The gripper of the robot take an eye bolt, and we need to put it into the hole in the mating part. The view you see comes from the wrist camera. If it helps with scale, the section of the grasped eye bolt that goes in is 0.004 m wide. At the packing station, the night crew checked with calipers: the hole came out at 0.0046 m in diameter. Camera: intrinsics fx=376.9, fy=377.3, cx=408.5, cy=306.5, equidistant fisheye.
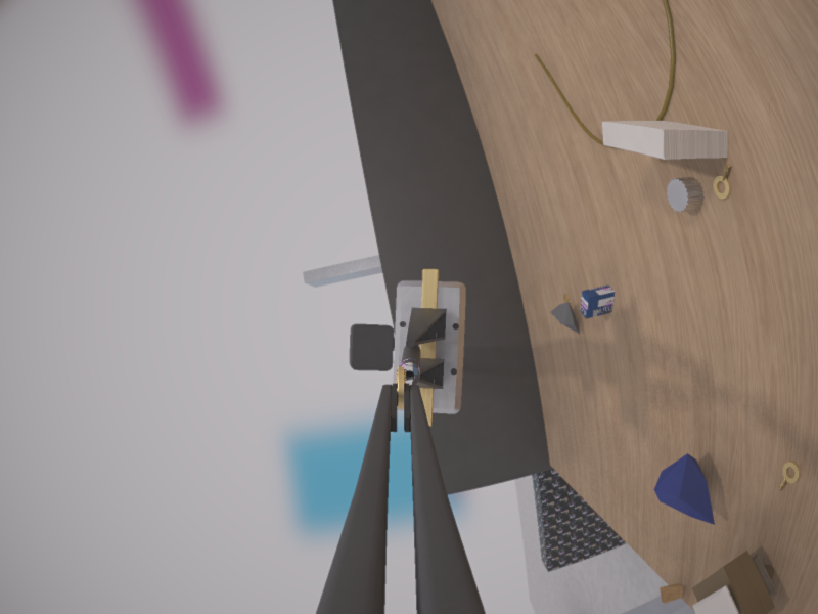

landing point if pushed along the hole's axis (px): (401, 369)
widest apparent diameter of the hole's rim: 10 px
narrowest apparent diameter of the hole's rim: 10 px
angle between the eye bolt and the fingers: 9°
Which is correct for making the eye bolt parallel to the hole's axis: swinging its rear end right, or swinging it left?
left
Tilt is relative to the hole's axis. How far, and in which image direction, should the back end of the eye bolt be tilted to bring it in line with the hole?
3° to the left
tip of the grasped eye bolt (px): (400, 372)
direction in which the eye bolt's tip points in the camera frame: [-0.02, -0.16, 0.99]
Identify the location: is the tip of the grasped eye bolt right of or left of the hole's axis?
left
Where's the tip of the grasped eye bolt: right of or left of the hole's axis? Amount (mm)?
left, 4.0 mm
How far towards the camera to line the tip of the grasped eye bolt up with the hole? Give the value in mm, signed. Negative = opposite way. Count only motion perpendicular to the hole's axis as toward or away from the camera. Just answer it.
-2.6
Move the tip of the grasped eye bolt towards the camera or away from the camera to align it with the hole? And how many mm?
away, 2.6 mm
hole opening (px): (409, 375)
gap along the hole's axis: 4.5 mm
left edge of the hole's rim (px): (404, 375)
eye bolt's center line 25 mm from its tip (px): (400, 394)
